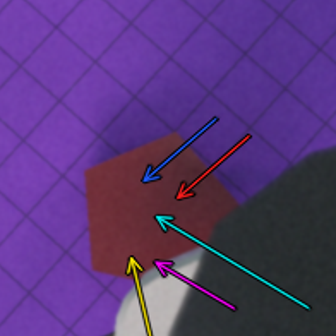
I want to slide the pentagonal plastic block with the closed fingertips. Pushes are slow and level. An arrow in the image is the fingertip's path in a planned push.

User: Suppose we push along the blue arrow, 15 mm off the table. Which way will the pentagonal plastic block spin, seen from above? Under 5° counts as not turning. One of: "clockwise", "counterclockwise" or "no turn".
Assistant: counterclockwise
